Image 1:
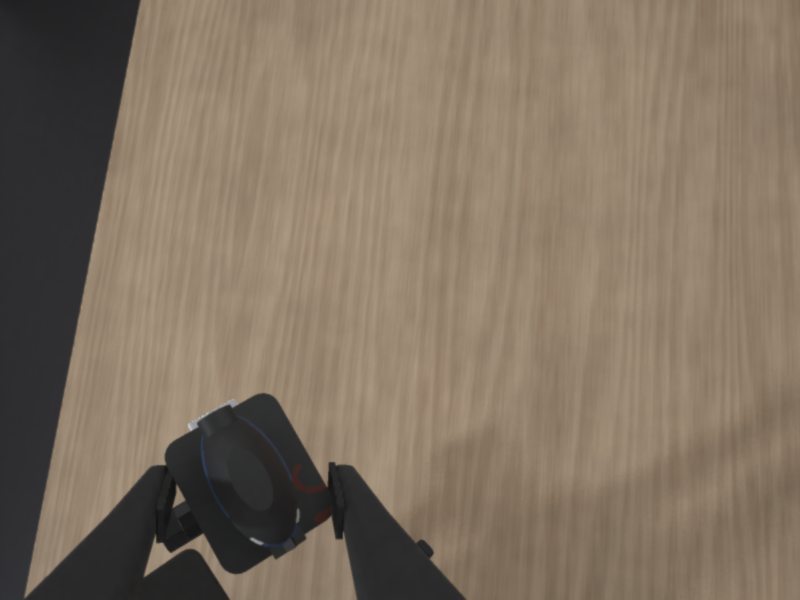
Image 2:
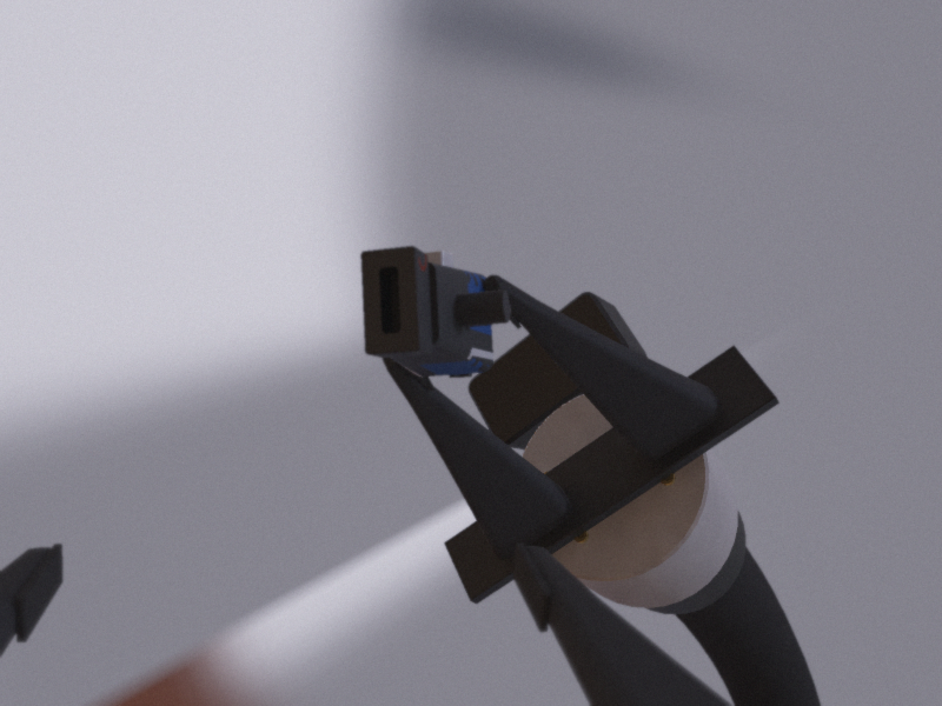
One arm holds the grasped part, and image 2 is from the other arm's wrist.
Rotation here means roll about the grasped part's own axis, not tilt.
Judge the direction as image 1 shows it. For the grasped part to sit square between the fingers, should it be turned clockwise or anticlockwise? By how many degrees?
31 deg clockwise
